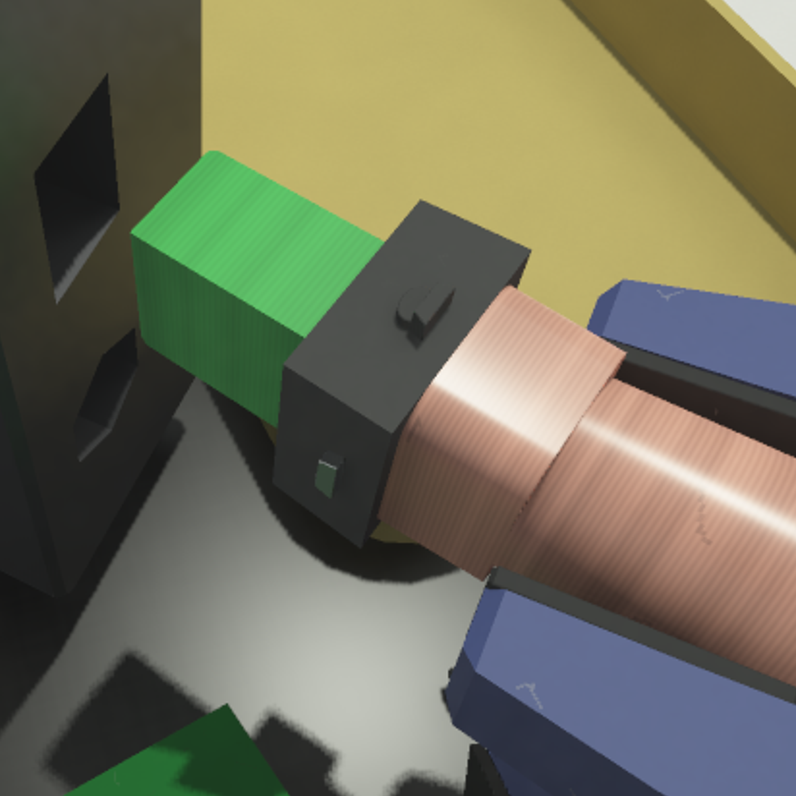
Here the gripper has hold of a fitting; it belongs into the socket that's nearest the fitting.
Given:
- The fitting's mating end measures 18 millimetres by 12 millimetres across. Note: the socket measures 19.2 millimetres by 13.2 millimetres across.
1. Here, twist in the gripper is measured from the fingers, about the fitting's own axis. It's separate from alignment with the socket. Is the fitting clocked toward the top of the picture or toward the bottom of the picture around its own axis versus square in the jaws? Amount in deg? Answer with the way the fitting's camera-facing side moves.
5° down

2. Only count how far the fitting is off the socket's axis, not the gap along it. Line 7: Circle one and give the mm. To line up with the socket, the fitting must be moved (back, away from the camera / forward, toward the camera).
Forward, toward the camera, 5.1 mm

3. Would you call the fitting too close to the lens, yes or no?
No

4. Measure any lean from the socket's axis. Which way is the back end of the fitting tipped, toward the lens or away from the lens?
Toward the lens

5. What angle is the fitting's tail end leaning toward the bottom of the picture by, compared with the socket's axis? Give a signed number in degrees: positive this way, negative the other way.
9
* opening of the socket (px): (80, 193)
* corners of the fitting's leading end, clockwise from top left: (207, 151), (209, 260), (141, 335), (130, 232)
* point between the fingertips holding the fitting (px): (526, 482)
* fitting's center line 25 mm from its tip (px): (398, 382)
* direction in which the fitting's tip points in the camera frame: [-0.78, -0.51, 0.38]
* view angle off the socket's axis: 68°
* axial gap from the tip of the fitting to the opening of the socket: 8.8 mm
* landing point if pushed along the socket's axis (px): (93, 217)
